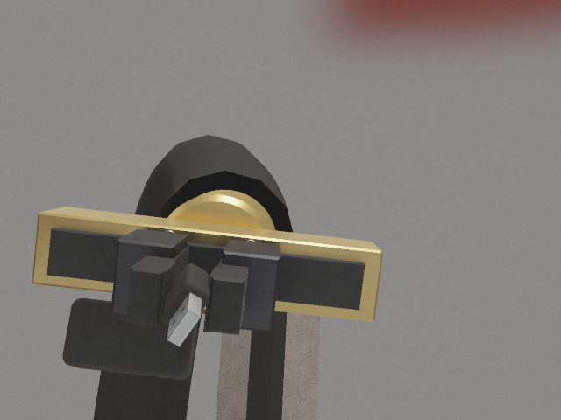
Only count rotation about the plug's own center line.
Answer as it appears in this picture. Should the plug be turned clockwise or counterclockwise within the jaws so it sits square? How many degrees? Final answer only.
Counterclockwise, 28 degrees
